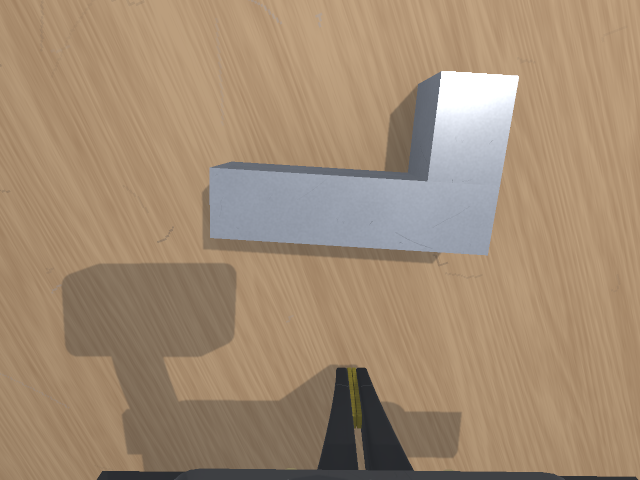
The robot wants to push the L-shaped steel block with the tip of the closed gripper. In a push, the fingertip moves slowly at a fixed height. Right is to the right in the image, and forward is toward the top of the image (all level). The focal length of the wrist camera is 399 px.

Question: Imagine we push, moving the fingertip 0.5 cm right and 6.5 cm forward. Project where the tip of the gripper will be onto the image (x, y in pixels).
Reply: [372, 197]

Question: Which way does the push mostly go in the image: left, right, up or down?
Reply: up

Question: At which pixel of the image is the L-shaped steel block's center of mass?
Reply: [376, 186]

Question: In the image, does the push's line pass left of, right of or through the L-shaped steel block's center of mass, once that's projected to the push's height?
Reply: Through it

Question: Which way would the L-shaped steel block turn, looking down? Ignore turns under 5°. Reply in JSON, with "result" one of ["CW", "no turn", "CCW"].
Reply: {"result": "no turn"}
